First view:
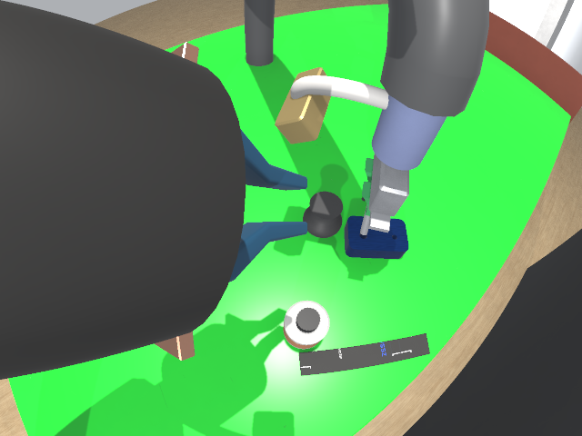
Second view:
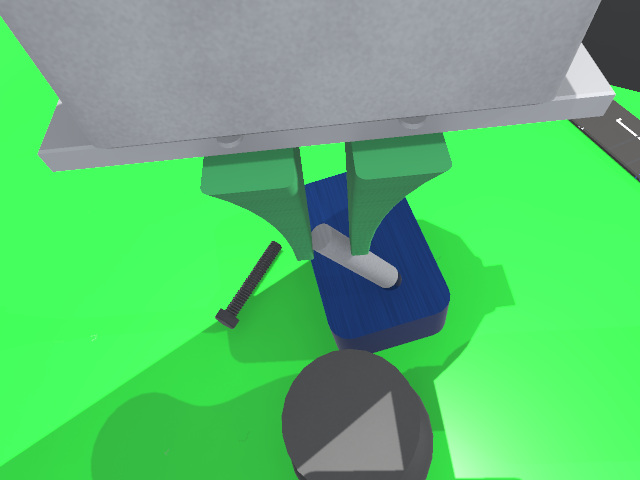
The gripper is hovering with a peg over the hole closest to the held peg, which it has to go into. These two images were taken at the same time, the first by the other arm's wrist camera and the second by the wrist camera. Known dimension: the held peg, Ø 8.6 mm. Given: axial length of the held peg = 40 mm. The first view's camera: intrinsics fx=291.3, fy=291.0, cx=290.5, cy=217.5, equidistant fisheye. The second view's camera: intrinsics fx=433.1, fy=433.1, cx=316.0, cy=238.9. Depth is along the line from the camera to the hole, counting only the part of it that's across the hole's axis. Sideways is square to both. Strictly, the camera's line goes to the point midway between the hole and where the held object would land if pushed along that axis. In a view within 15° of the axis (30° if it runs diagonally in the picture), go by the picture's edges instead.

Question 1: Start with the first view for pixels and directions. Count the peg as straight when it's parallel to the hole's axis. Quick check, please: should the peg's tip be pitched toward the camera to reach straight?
No
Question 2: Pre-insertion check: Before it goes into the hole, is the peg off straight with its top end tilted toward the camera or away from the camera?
Its top end is tilted 27.0° away from the camera.
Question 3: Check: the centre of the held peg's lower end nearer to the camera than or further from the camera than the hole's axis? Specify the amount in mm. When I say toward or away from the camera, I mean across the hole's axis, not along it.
0 mm
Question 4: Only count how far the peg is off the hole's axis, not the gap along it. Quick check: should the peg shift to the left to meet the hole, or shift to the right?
It should shift to the right.
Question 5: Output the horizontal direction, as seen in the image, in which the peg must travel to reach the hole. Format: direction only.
right
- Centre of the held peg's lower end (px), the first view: (363, 233)
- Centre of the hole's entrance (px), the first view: (363, 235)
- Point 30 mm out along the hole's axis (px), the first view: (370, 222)
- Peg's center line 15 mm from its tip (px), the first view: (366, 221)
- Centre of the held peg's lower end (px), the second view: (387, 276)
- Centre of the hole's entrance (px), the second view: (389, 279)
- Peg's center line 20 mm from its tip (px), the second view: (356, 258)
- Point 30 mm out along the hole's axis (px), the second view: (386, 235)
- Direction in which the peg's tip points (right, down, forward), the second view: [0.62, 0.36, 0.70]
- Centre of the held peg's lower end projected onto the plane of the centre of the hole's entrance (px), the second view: (387, 281)
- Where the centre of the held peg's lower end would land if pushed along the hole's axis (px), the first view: (362, 234)
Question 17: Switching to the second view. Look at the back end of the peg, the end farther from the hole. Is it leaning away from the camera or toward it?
Toward it
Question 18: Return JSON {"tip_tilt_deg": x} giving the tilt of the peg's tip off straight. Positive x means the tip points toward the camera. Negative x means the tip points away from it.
{"tip_tilt_deg": -5.8}
